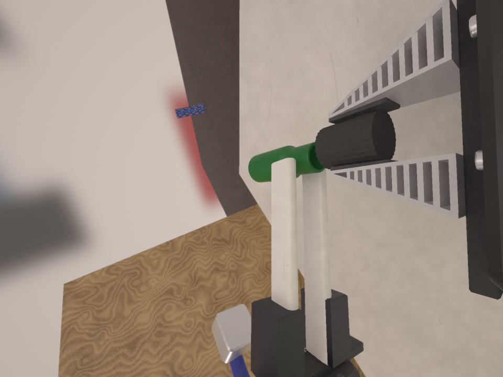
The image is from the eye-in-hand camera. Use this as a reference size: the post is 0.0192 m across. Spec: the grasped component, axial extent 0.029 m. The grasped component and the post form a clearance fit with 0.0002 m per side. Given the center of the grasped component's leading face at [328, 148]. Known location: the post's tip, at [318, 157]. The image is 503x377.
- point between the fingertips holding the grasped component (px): [336, 146]
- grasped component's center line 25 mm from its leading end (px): [376, 137]
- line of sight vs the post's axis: 53 degrees
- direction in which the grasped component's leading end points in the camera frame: [-0.54, 0.02, 0.84]
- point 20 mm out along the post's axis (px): [349, 150]
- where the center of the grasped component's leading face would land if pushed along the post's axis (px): [315, 151]
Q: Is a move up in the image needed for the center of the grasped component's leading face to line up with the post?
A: no
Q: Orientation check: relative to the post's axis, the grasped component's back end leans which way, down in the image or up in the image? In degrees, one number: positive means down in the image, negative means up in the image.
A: 0
